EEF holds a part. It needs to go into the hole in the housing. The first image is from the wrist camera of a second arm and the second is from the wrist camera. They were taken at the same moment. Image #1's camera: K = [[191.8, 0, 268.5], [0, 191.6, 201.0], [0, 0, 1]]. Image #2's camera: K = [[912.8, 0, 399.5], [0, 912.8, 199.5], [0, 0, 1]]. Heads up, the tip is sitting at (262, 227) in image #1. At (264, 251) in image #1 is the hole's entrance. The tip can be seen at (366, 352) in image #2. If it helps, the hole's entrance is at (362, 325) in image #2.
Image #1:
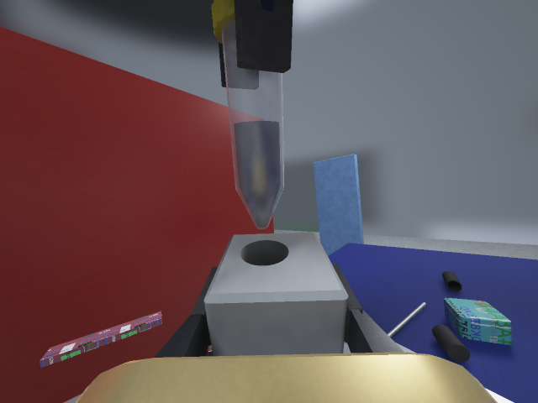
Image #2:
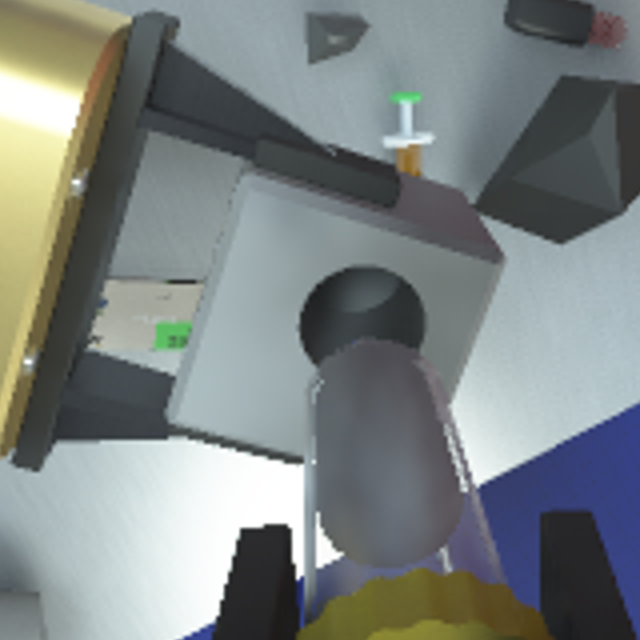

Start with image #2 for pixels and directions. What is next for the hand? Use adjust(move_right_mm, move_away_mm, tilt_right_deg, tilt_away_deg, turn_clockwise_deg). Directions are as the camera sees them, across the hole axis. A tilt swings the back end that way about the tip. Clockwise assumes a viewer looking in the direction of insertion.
adjust(0.1, 0.7, 0, 0, 0)
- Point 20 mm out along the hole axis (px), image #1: (262, 213)
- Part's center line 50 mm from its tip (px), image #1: (256, 112)
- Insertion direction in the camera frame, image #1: [0.04, 0.96, 0.27]
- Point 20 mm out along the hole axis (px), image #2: (370, 372)
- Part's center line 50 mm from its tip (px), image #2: (394, 525)
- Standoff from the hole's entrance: 13.3 mm
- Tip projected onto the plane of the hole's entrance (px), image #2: (361, 322)
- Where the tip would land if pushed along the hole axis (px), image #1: (263, 251)
